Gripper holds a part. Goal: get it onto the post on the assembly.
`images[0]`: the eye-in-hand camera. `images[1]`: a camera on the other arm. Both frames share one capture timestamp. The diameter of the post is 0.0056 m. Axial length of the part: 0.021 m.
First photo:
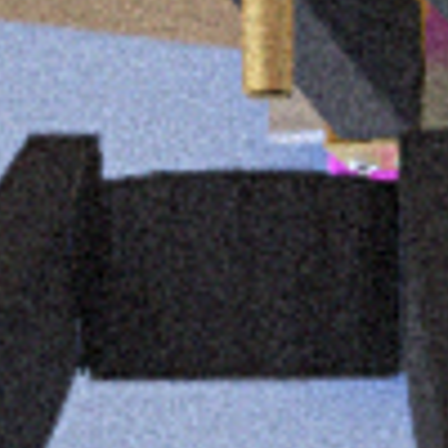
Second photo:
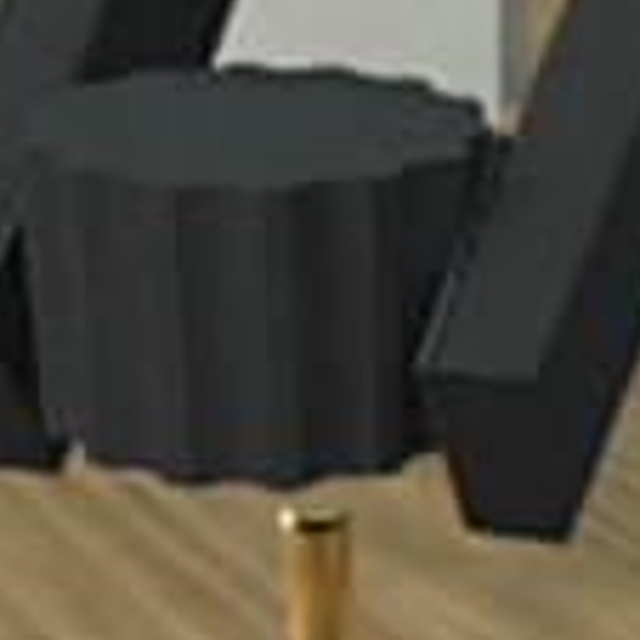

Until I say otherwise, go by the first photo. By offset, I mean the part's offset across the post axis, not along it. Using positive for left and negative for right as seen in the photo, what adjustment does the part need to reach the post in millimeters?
-2 mm
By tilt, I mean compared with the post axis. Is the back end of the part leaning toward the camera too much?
Yes
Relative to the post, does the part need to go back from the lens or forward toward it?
Forward toward the lens, 2 mm.
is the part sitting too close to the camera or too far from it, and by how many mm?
too far from the camera, 2 mm
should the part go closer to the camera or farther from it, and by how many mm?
closer to the camera, 2 mm
